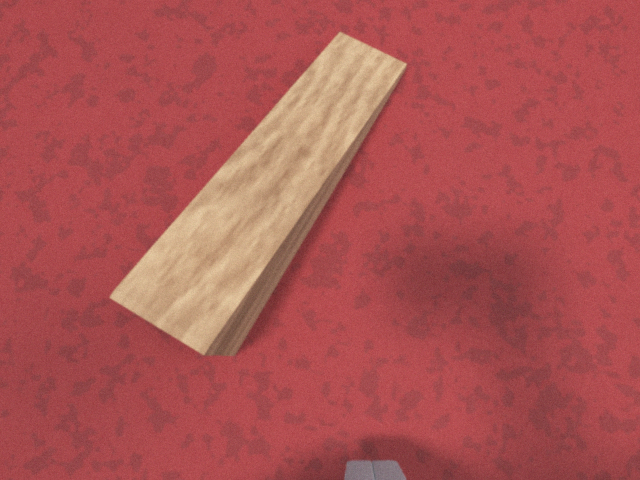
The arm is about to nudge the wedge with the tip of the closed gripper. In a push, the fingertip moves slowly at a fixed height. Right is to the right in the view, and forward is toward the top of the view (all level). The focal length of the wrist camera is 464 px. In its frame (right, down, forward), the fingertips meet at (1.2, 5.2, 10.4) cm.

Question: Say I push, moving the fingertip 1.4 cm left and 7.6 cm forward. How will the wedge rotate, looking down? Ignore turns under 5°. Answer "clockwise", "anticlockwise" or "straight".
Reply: anticlockwise
